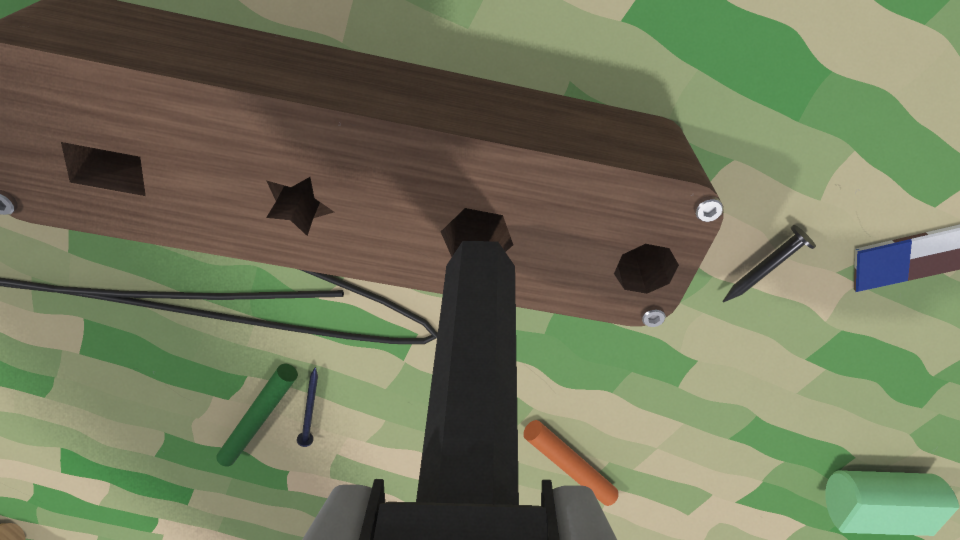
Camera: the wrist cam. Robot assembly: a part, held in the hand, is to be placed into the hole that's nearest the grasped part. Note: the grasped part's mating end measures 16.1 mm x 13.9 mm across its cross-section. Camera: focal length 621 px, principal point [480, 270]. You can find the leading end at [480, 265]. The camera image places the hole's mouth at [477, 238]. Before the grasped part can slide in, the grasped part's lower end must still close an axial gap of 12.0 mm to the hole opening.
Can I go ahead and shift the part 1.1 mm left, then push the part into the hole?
No. Turn the part 13 degrees clockwise, as seen from its rear end. Then make that move, and guide it straight in.
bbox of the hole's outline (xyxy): [441, 208, 512, 265]
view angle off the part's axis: 37 degrees
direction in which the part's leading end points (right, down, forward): [0.04, -0.61, 0.79]
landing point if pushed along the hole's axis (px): [481, 236]
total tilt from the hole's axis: 1 degree
